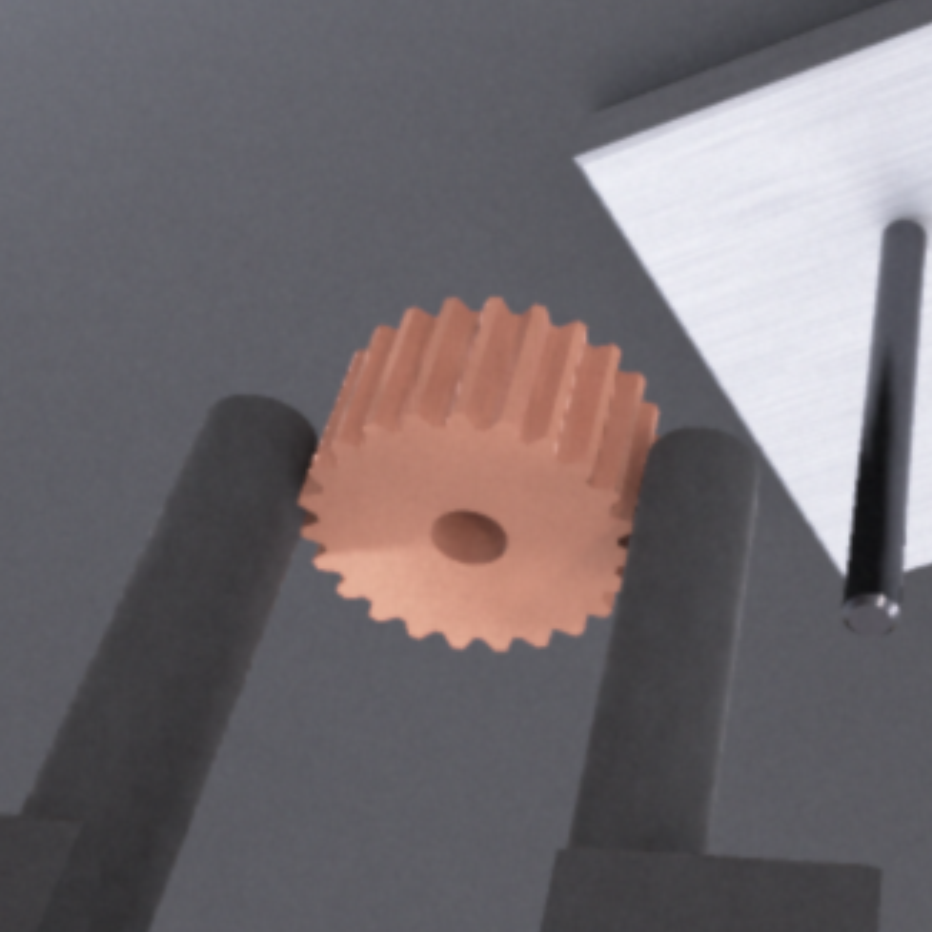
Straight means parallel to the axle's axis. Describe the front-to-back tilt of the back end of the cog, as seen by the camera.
Leaning away from the camera
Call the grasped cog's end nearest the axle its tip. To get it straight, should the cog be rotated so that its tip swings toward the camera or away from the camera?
Away from the camera
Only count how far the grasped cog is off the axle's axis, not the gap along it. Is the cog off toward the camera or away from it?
toward
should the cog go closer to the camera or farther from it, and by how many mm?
farther from the camera, 15.4 mm
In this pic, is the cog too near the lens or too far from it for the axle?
Too near
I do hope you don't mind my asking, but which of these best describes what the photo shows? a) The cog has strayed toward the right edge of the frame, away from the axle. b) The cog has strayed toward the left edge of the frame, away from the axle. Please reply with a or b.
b
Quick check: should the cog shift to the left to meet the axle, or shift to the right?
It should shift to the right.
